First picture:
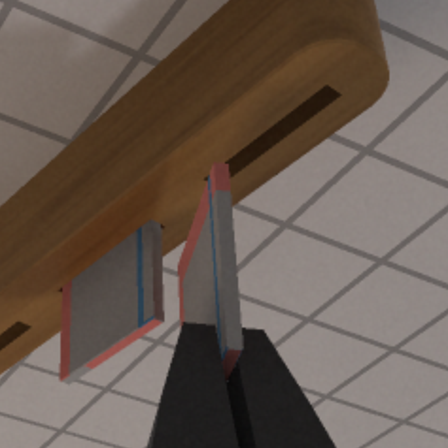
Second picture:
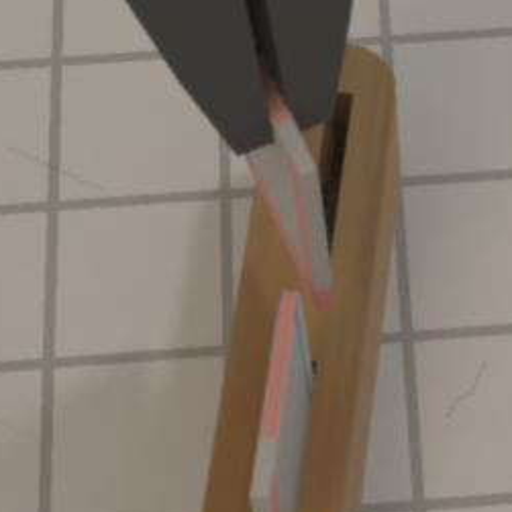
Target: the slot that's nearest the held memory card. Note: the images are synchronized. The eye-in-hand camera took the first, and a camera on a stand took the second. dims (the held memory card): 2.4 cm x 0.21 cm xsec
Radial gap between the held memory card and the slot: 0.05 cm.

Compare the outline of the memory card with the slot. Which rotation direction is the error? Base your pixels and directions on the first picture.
Counterclockwise
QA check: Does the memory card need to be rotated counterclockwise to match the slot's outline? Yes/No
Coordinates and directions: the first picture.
No
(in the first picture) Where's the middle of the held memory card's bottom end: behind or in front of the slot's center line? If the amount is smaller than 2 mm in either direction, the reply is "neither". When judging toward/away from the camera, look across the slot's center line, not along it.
behind
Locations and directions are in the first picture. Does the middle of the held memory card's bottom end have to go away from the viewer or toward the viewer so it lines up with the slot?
toward
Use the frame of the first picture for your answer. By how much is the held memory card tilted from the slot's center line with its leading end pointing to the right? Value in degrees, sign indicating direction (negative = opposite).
0
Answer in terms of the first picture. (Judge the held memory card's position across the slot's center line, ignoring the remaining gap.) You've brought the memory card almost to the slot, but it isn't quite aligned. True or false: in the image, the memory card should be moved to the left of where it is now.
False
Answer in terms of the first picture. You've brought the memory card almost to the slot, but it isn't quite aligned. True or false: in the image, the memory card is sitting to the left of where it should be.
True
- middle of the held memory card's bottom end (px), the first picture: [201, 216]
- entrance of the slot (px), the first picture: [269, 139]
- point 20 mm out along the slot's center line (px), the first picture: [280, 243]
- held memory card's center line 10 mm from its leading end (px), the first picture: [204, 268]
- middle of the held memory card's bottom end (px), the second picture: [287, 227]
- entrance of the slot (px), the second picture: [329, 177]
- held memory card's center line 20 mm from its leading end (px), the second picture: [273, 140]
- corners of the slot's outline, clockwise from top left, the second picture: [328, 91], [353, 93], [329, 268], [303, 266]
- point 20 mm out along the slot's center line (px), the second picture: [318, 91]
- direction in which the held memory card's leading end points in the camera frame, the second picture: [-0.01, 0.51, 0.86]
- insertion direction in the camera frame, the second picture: [-0.02, 0.51, 0.86]
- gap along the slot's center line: 8.7 mm
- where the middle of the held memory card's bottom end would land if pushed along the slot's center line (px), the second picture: [292, 261]
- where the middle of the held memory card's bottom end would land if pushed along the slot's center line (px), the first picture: [199, 173]
